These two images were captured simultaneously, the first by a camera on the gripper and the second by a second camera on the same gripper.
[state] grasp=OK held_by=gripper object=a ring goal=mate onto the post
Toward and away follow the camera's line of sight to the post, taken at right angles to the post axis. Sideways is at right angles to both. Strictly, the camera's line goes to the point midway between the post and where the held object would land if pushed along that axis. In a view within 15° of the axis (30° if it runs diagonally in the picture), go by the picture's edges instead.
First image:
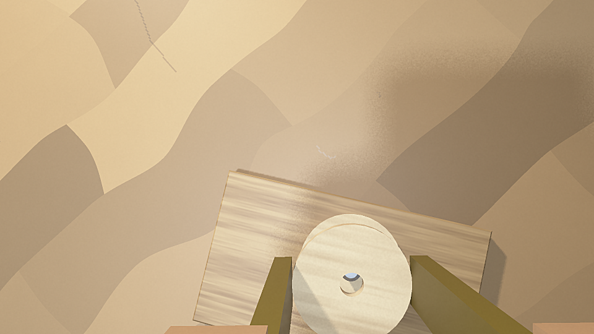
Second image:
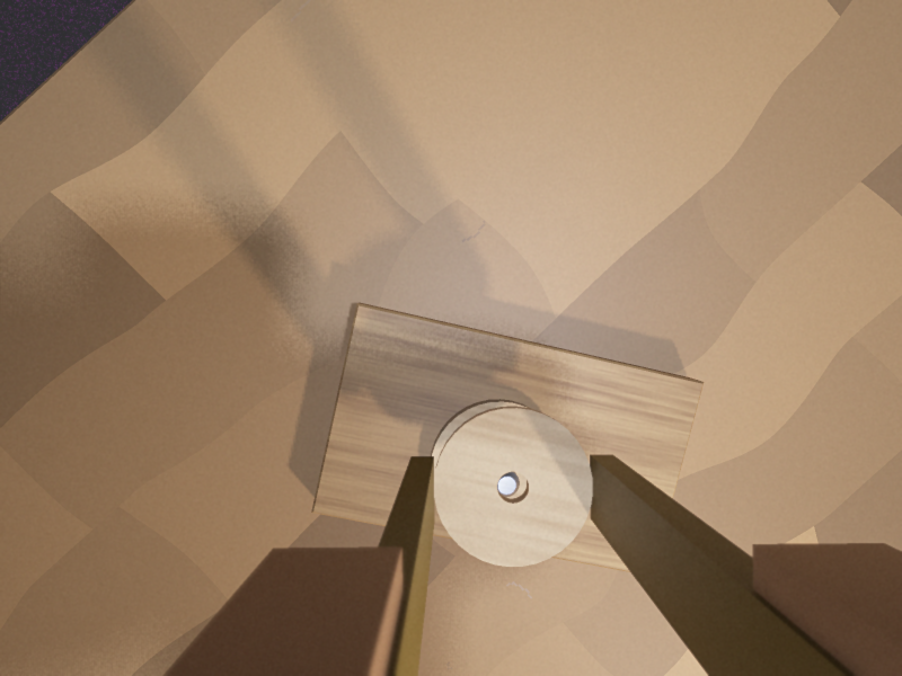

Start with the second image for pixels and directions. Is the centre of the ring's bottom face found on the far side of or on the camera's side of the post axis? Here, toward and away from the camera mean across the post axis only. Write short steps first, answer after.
Leading end at (511, 483), post at (507, 485)
Gap along the axis ≈ 5.2 mm
Pushed straight on, it lands at (507, 476)
Its miss has a component of 7.7 px towards the camera
Scale that way ≈ 3.43 px/mm
Offset = 7.7 / 3.43 = 2.2 mm
Answer: Camera's side
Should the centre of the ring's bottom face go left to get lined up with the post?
Yes
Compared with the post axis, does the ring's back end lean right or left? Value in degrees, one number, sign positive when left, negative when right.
2
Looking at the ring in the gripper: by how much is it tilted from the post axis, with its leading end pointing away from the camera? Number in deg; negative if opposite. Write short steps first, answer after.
Leading end at (511, 483)
10 mm back along its center line: (515, 493)
If it were straight, that would be at (519, 497)
The difference has a component of 4.6 px towards the camera
At about 3.8 px/mm, that's 4.6 / 3.8 = 1.2 mm
Its back end leans asin(1.2 / 10) = 7° that way, so its leading end points away from the camera
Answer: 7
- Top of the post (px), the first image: (350, 271)
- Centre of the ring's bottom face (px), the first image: (350, 281)
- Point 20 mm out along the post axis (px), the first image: (351, 281)
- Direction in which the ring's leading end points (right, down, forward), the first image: [0.01, 0.00, 1.00]
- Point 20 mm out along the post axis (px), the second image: (522, 515)
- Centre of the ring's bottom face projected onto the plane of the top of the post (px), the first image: (350, 278)
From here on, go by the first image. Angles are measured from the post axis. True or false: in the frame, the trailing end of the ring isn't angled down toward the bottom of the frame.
False
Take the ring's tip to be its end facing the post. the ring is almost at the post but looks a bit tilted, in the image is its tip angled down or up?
its tip is angled up.
